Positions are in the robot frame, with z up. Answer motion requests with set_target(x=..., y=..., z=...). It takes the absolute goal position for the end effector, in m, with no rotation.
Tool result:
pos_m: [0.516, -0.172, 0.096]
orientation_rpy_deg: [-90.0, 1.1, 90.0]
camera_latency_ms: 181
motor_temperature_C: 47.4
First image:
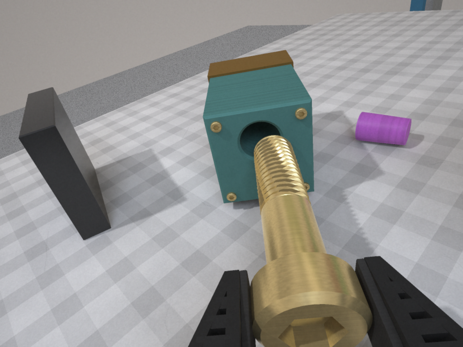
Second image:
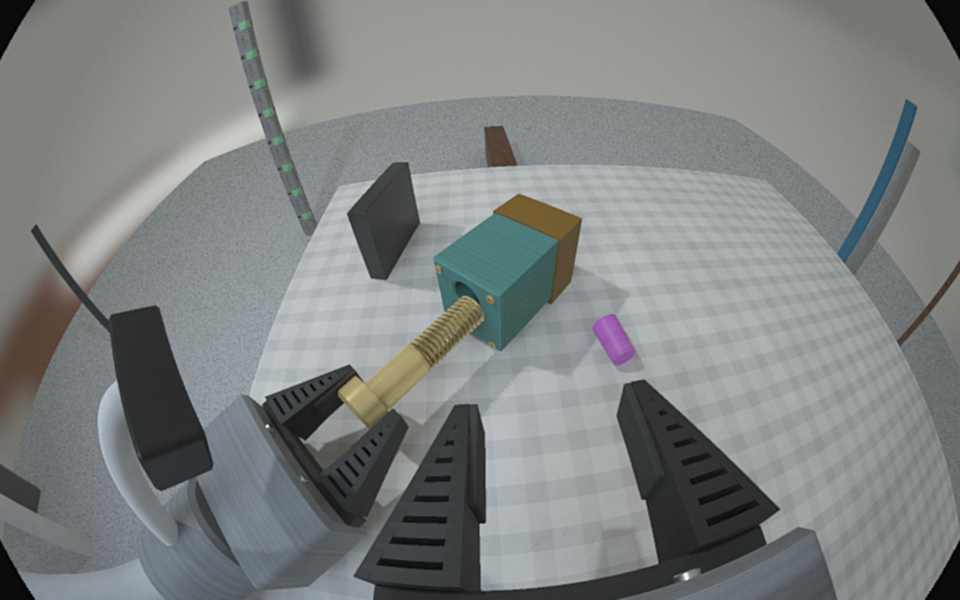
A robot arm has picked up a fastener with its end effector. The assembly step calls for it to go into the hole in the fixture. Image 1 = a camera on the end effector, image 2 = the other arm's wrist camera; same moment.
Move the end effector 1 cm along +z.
set_target(x=0.516, y=-0.172, z=0.106)
